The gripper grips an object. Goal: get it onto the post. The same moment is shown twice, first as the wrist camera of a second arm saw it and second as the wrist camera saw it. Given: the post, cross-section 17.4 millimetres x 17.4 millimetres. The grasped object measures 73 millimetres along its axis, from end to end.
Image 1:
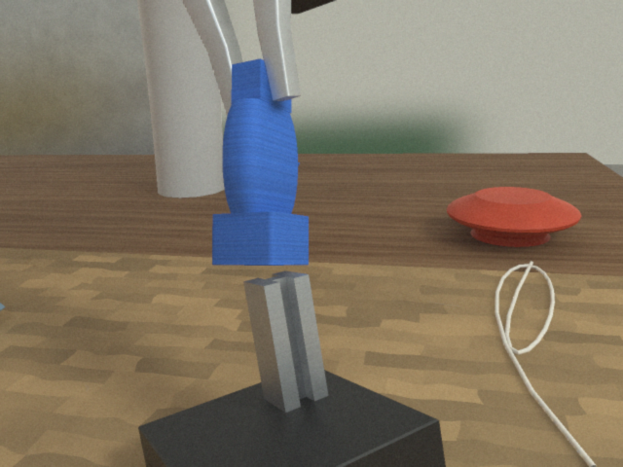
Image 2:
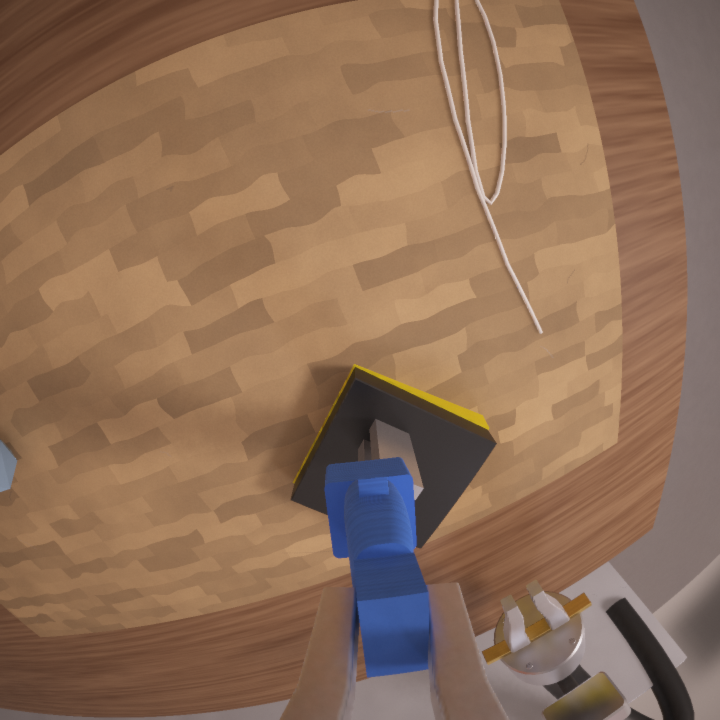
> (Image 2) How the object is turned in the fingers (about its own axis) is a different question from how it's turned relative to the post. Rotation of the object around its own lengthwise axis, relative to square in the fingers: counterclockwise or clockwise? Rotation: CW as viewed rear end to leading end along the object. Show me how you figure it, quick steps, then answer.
Across its leading end, its midline runs from (329, 499) to (405, 491)
Square in the fingers, that would run from (329, 498) to (405, 492)
So it's rolled about 2° counterclockwise
=> Counterclockwise
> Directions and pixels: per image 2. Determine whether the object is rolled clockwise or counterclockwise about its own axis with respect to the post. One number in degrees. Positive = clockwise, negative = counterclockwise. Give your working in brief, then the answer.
Across its leading end, its midline runs from (329, 499) to (405, 491)
Matched to the post, that would run from (333, 481) to (401, 509)
So it's rolled about 32° counterclockwise
=> -32
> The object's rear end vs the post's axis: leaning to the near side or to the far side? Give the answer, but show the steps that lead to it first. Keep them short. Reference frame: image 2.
If it were straight, the object would be seen about 36° from end-on
It's seen about 23° from end-on
Its rear end leans 36 - 23 = 13° to the near side, so its leading end points to the far side
=> Near side
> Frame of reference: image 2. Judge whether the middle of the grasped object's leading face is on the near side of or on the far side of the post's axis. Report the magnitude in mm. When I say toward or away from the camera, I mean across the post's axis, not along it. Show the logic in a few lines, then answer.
Image 2: leading end at (367, 496), post at (390, 497)
Image 1: leading end at (261, 265), post at (275, 278)
Let g be the gap along the axis, d the offset away from image 2's camera, and s the offset to the right in image 2
s ≈ -8.1 mm
In image 2 it looks -1.7 mm out along the axis: 0.59 g + 0.81 d + 0.04 s = -1.7
In image 1 it looks 5.6 mm out along the axis: 0.98 g - 0.15 d - 0.1 s = 5.6
Solving: g = 4.2 mm, d = -4.7 mm
=> Near side, 4.7 mm
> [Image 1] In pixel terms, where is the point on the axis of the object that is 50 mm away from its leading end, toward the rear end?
(262, 130)
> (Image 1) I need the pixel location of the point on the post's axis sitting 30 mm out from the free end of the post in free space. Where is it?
(261, 194)
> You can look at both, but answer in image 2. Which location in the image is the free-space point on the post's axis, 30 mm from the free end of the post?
(398, 554)
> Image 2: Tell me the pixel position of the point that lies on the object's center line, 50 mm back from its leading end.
(383, 575)
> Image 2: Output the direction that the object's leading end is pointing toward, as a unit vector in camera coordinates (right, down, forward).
[-0.05, -0.06, 1.00]
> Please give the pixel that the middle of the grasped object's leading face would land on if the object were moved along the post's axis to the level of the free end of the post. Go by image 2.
(367, 489)
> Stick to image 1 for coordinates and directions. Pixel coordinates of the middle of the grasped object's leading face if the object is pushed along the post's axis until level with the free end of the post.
(263, 276)
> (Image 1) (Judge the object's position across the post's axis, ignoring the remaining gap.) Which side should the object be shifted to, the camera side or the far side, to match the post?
The camera side, 8.4 mm.
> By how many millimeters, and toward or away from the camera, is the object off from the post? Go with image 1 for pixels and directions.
8.4 mm away from the camera.
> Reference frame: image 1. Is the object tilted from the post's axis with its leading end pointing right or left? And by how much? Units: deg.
Left, 10 deg
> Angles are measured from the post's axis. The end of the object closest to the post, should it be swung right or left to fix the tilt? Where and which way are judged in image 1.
It should be swung right.
